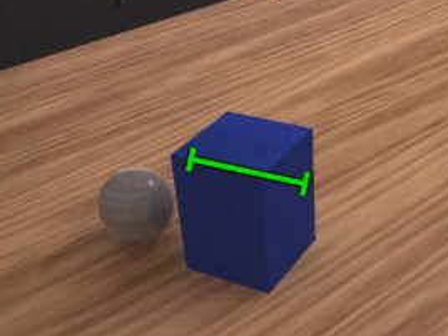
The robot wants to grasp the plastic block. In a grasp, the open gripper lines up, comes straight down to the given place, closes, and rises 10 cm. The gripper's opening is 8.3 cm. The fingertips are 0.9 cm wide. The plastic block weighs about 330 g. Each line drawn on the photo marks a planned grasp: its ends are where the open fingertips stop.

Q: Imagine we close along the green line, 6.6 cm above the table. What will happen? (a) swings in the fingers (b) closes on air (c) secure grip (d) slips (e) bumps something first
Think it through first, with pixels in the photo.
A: Open fingertips: (190, 159) and (304, 183)
Way in: clear.
The fingers overlap it by 2.1 cm from their tips.
Width at the pads: 6.3 cm
Once gripped, the pads press on it head-on.
Weight: about 330 g
Center of mass: (248, 200), 0.1 cm horizontally from the middle of where it's gripped
The pads can hold that.
Answer: c
